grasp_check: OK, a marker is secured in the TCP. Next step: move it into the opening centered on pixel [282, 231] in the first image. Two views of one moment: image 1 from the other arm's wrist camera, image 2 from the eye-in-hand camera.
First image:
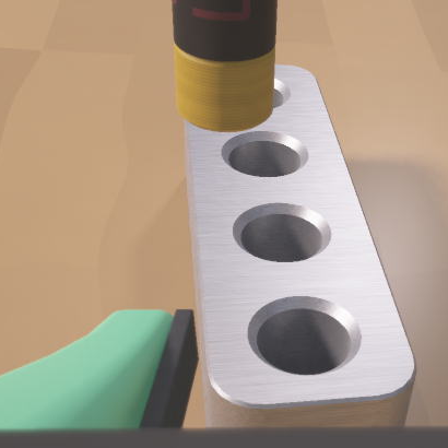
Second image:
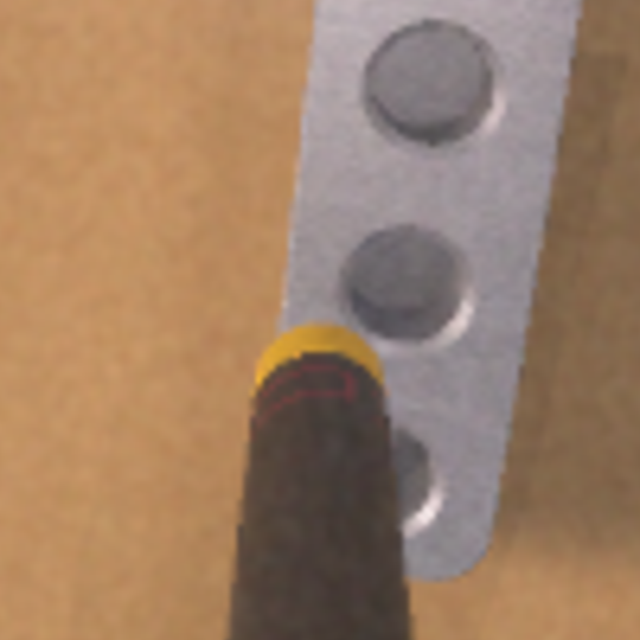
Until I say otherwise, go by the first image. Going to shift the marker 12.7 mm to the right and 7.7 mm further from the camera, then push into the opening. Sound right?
Yes. It's already straight, so go ahead.
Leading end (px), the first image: (225, 110)
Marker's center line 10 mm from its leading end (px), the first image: (225, 62)
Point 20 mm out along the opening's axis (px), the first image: (286, 156)
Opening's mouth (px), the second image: (406, 291)
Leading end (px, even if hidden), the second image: (320, 381)
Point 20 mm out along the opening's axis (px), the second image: (413, 325)
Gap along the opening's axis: 34.5 mm
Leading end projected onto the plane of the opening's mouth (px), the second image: (320, 317)
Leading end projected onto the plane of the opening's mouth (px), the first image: (225, 249)
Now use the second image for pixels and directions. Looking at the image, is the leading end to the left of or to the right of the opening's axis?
Left
